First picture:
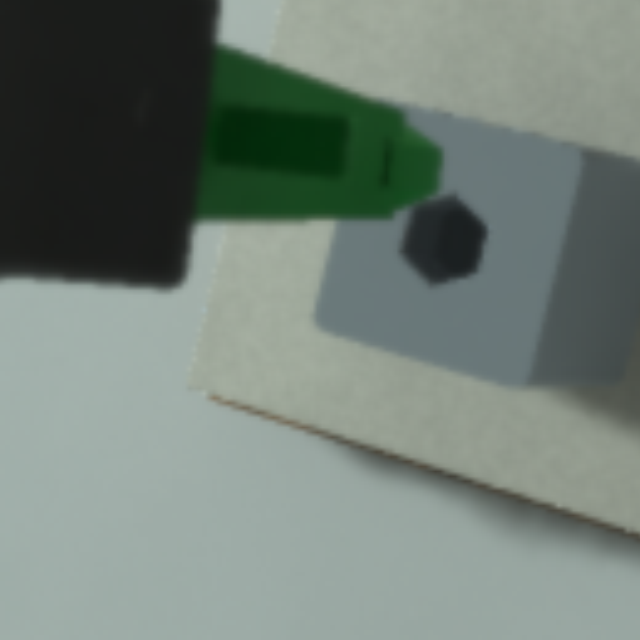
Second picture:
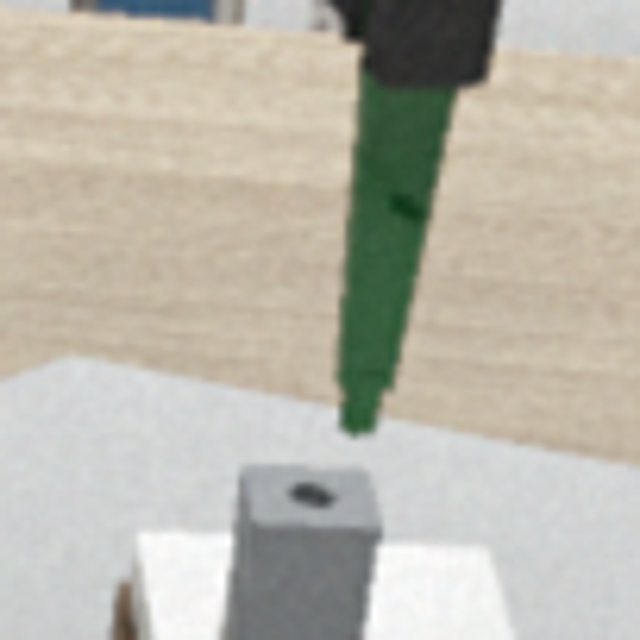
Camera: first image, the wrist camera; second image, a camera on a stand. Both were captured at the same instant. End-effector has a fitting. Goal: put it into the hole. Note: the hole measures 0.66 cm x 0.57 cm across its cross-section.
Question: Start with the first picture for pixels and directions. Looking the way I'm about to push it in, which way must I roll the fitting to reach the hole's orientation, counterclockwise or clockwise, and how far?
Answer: Clockwise, 7.9°.
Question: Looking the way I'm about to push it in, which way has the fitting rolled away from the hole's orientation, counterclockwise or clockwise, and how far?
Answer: Counterclockwise, 7.9°.
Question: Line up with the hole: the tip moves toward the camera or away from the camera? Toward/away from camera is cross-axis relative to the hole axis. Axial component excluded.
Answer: Away
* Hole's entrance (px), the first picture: (444, 240)
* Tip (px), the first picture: (408, 167)
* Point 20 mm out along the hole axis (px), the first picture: (333, 229)
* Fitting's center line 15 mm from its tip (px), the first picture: (319, 153)
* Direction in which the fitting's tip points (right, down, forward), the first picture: [0.52, 0.11, 0.85]
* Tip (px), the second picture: (357, 429)
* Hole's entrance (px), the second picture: (311, 495)
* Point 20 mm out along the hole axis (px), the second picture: (330, 363)
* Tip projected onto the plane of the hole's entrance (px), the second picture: (347, 497)
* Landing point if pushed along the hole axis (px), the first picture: (462, 176)
